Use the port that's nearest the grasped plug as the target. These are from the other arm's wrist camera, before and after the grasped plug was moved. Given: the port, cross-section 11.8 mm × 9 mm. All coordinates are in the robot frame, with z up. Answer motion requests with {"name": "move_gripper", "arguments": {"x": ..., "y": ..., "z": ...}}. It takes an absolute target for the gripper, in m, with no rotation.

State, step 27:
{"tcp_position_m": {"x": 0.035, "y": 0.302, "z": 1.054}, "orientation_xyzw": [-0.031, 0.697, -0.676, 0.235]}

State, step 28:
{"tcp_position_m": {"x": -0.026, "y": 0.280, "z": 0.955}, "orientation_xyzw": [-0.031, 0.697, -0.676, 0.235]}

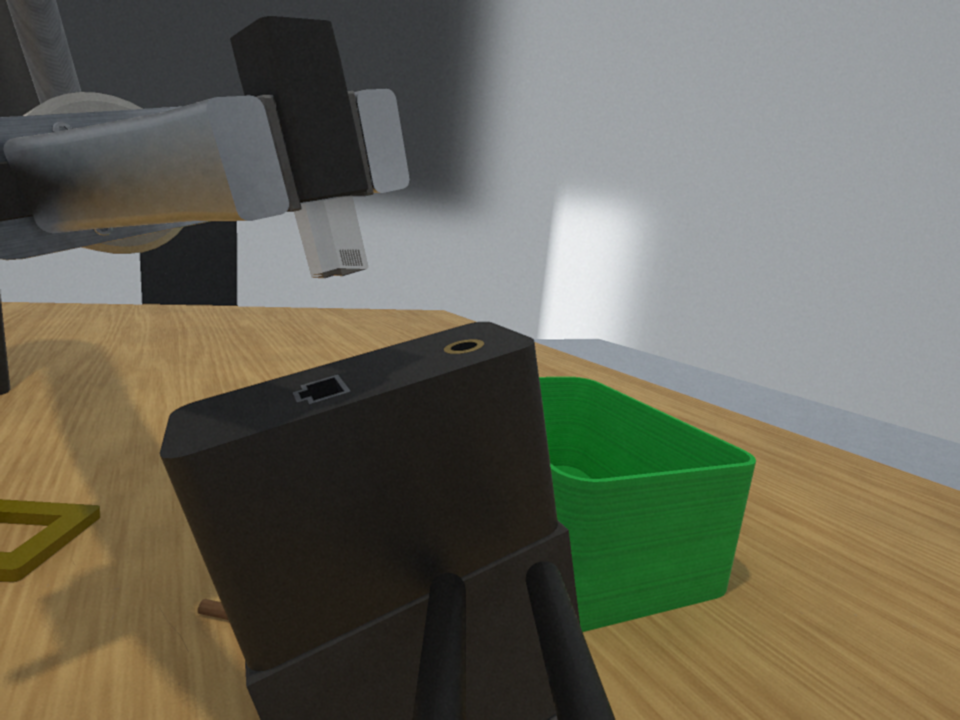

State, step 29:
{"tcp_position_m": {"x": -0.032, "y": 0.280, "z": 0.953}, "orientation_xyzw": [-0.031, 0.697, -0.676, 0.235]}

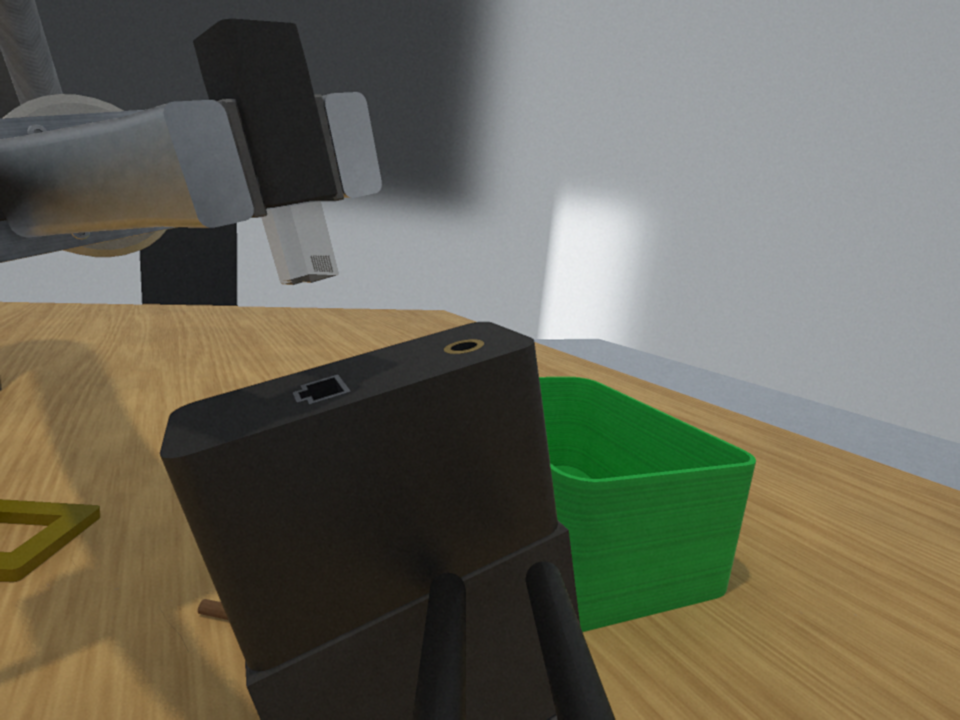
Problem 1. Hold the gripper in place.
{"name": "move_gripper", "arguments": {"x": -0.032, "y": 0.280, "z": 0.953}}

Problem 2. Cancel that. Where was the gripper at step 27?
{"x": 0.035, "y": 0.302, "z": 1.054}

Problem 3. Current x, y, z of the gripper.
{"x": -0.032, "y": 0.280, "z": 0.953}
